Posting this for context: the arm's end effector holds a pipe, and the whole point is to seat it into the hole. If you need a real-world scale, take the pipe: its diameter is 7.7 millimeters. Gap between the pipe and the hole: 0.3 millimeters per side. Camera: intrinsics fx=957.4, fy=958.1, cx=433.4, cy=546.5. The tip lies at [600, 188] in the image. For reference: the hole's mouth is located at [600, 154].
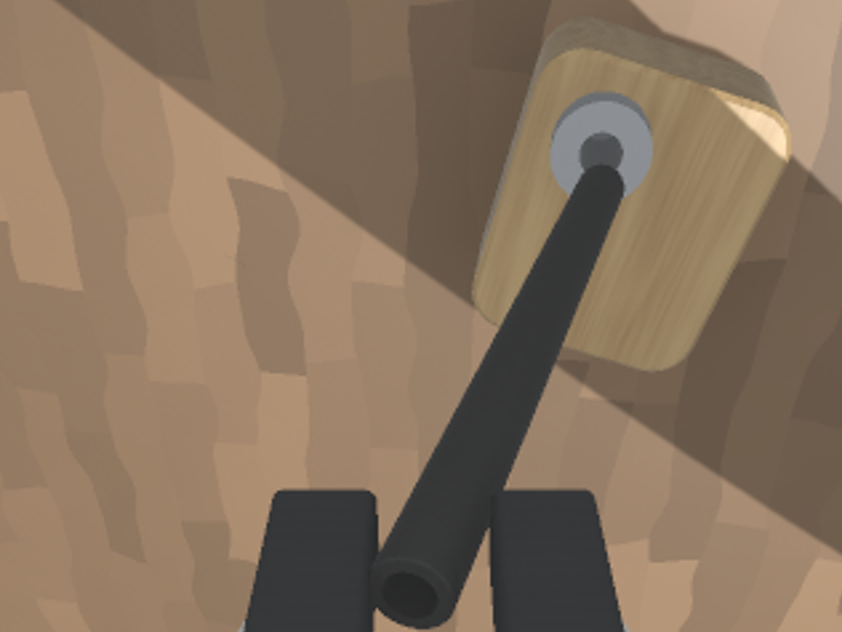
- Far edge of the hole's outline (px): [601, 176]
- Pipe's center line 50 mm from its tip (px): [539, 318]
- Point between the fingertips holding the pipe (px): [433, 522]
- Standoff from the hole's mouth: 0.0296 m
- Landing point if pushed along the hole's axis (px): [599, 127]
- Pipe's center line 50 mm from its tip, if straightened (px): [602, 343]
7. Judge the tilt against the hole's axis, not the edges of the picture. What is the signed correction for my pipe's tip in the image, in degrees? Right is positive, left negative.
-9°
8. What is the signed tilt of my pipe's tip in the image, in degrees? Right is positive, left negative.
9°
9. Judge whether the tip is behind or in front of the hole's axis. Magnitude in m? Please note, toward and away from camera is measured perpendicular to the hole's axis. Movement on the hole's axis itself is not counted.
In front, 0.0050 m
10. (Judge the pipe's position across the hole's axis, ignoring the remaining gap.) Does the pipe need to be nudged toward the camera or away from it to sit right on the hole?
Away from it
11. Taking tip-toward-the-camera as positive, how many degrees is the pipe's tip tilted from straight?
-4 degrees
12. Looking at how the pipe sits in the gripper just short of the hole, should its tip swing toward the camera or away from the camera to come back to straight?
Its tip should swing 4° toward the camera.
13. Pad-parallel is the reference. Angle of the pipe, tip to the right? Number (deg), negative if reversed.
16
